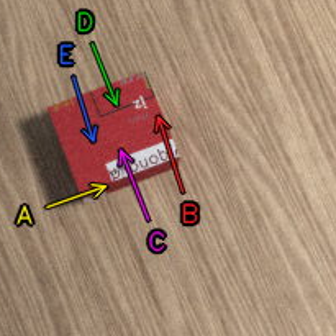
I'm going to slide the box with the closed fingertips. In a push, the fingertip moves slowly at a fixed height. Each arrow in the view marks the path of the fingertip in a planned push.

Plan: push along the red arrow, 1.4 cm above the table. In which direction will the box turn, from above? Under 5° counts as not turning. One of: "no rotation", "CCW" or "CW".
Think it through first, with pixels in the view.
The push goes from [182, 192] to [158, 116].
In the view, it goes mostly up.
The center of mass is at [114, 137].
The push's line passes right of the center of mass.
Pushing up, right of the center of mass, turns it counterclockwise.
Answer: CCW
